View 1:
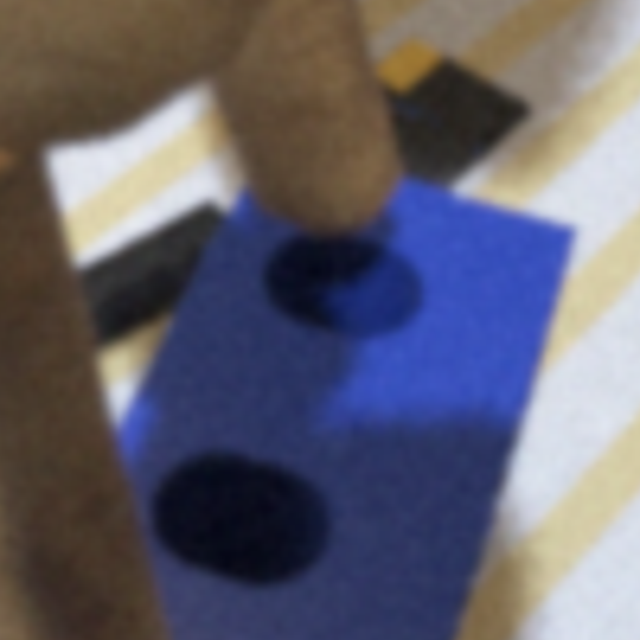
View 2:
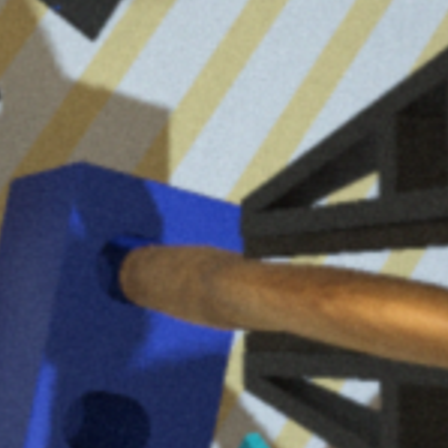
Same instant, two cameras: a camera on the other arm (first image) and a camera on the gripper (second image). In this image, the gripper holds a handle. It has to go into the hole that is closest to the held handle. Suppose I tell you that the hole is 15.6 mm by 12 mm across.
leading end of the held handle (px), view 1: [334, 207]
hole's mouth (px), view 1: [342, 283]
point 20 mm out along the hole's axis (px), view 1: [354, 133]
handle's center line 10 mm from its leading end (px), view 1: [309, 128]
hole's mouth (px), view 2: [139, 270]
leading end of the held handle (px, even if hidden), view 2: [159, 278]
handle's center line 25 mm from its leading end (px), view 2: [182, 282]
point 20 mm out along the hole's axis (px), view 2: [185, 268]
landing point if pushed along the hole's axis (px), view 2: [132, 279]
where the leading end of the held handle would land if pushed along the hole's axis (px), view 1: [328, 294]
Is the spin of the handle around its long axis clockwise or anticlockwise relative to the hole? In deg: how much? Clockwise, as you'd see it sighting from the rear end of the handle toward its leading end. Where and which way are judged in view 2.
anticlockwise, 1.0°
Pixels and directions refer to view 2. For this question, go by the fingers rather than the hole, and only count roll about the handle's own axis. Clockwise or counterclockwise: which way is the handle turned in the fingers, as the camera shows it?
clockwise
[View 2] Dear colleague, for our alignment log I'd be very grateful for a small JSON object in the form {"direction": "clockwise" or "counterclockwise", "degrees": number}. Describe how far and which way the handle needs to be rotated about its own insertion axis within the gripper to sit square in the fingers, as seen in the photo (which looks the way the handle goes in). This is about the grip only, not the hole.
{"direction": "counterclockwise", "degrees": 12.4}
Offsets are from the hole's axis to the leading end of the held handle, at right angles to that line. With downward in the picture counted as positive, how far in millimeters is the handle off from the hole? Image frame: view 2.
+1.4 mm
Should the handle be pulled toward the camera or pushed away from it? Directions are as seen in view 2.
pushed
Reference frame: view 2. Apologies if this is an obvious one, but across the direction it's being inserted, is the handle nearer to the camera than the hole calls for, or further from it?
nearer
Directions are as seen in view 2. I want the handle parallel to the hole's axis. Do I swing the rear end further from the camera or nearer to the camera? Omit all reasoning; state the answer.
further
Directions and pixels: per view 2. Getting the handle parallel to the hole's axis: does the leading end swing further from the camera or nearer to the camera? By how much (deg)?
nearer, 14.4°
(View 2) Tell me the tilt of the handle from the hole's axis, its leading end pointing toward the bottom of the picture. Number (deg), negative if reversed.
-1.3
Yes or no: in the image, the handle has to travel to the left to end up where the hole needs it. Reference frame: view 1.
No
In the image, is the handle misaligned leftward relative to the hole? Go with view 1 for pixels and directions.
Yes
